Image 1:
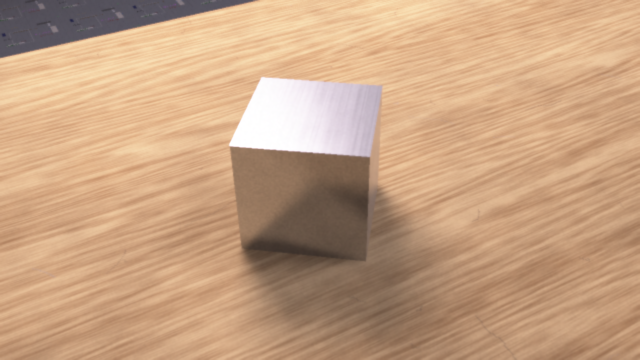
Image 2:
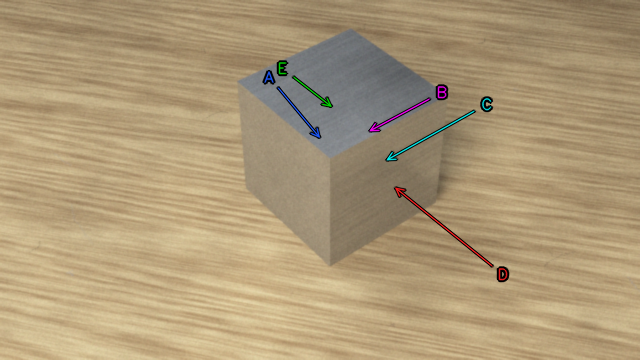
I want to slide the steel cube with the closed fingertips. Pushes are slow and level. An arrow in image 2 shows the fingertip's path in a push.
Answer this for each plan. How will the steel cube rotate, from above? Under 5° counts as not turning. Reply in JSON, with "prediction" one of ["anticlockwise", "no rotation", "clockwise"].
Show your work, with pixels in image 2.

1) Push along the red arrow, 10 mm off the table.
Center of mass: [340, 144]
Path: [492, 265] to [396, 188]
Looking along the push, its line passes 13 mm right of the center of mass.
Pushing on the right turns it counterclockwise.
Answer: {"prediction": "anticlockwise"}
